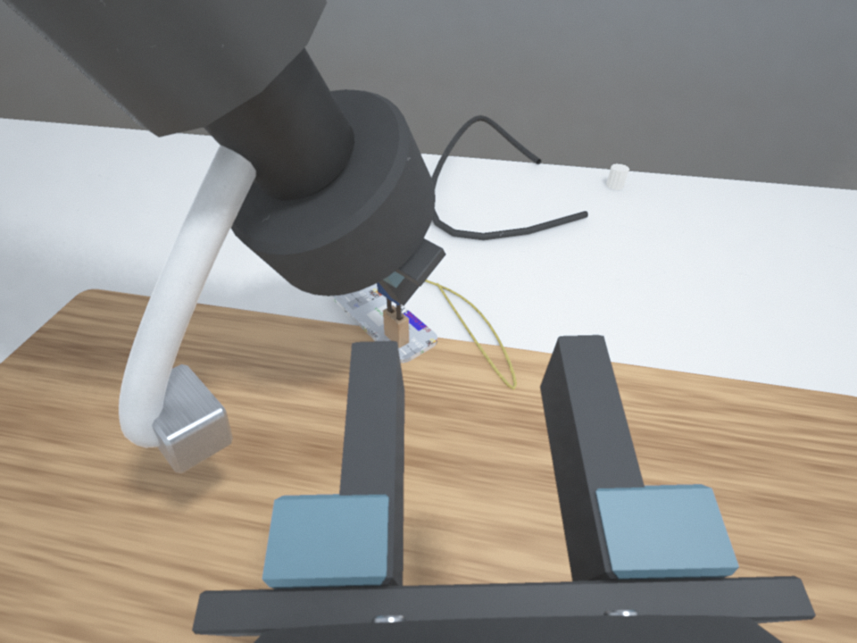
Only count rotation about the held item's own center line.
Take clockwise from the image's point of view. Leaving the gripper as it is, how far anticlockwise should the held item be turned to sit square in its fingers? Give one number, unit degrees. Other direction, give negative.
0
